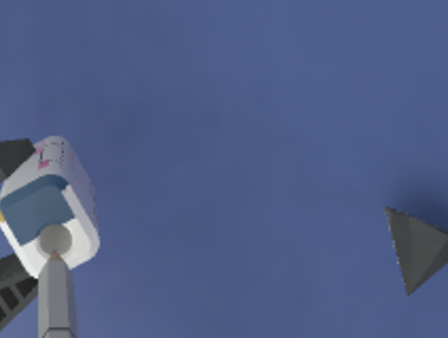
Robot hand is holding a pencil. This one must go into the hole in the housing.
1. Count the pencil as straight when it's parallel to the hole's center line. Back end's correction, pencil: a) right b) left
b
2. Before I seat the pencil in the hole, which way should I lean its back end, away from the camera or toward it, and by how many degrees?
Toward the camera, by 5 degrees.
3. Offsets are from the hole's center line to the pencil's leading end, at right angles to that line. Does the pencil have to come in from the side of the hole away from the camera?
Yes
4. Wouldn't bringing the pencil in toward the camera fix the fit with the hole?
Yes
